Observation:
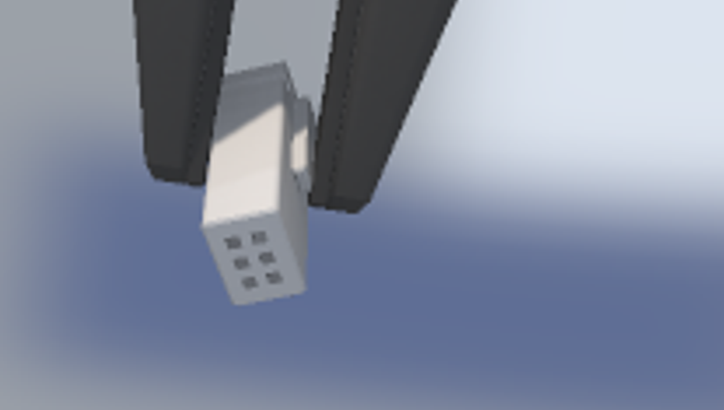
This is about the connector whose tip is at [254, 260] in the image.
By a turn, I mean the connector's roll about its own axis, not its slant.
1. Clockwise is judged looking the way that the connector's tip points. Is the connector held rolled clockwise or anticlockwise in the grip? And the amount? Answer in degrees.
Clockwise, 25°

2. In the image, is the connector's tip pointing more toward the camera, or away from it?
Toward
